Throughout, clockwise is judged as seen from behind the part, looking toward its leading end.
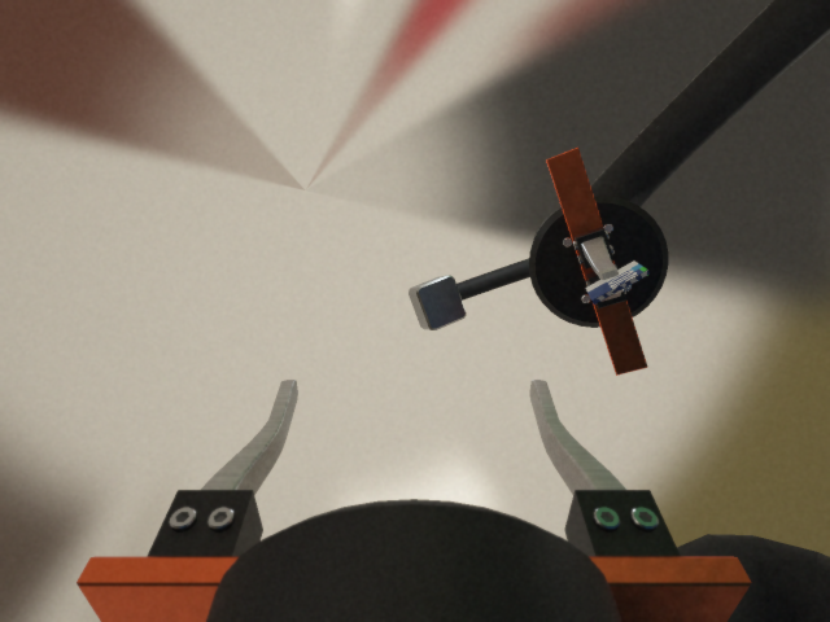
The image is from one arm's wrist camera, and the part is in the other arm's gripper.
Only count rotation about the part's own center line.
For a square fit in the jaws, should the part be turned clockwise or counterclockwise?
counterclockwise
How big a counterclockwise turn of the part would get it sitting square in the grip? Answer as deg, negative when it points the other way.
13
